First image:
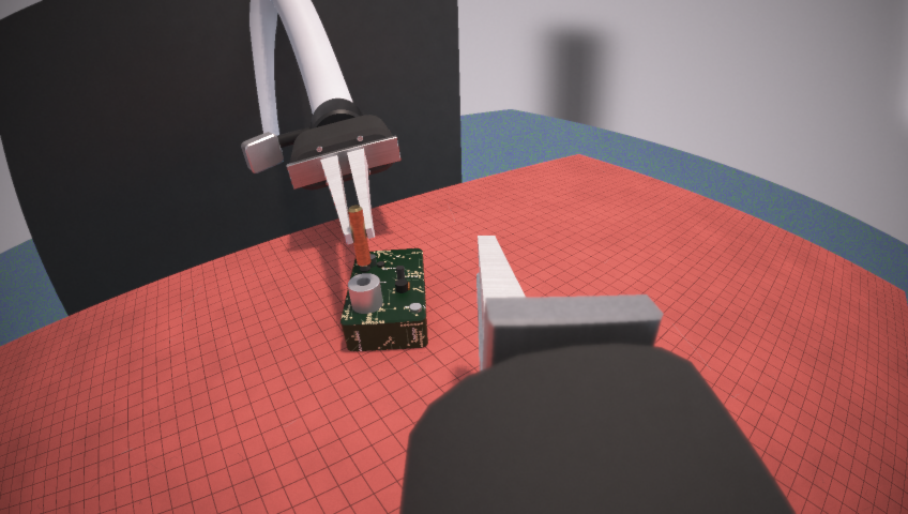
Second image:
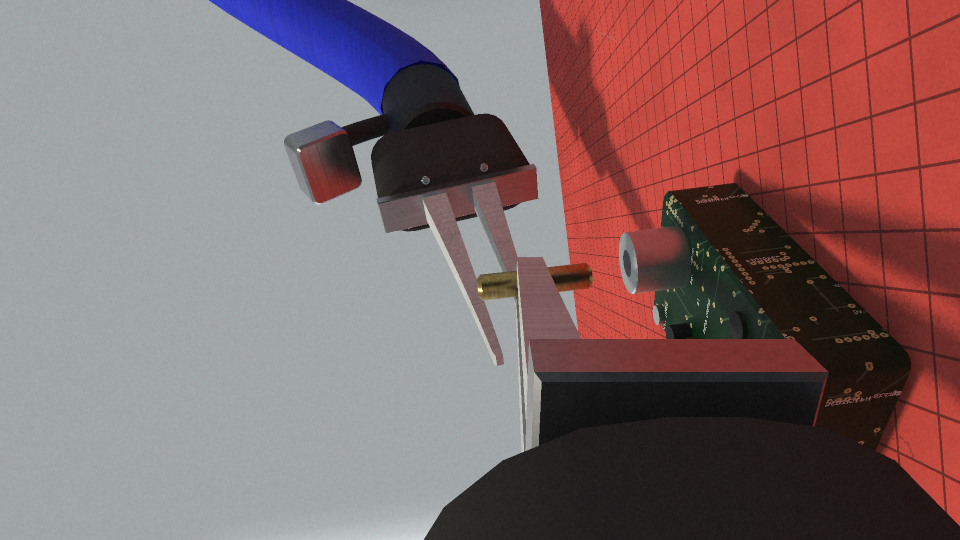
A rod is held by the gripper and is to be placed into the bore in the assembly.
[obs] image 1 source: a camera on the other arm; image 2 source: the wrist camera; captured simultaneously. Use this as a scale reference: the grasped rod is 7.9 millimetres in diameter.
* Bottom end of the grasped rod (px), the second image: (590, 275)
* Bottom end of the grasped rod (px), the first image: (364, 264)
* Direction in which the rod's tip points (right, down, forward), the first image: [0.04, 0.86, 0.50]
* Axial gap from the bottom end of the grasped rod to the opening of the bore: 11.3 mm
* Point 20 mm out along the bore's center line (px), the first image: (358, 251)
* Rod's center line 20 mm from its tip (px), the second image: (525, 282)
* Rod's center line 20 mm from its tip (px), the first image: (358, 232)
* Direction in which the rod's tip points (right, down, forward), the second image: [0.99, -0.11, 0.02]
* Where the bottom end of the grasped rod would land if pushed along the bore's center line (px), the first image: (367, 280)

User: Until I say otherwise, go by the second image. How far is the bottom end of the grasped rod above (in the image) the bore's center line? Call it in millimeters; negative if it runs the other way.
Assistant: -2.2

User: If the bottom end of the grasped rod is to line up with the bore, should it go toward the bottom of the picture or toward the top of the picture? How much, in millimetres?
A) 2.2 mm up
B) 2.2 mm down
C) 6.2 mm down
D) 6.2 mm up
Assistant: A
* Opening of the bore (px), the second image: (627, 263)
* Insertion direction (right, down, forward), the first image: [0.03, 0.86, 0.50]
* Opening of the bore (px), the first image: (363, 281)
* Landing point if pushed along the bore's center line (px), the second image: (627, 270)
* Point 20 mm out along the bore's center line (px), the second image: (561, 271)

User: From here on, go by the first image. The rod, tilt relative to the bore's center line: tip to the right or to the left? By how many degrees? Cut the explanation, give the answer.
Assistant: 1 degree right
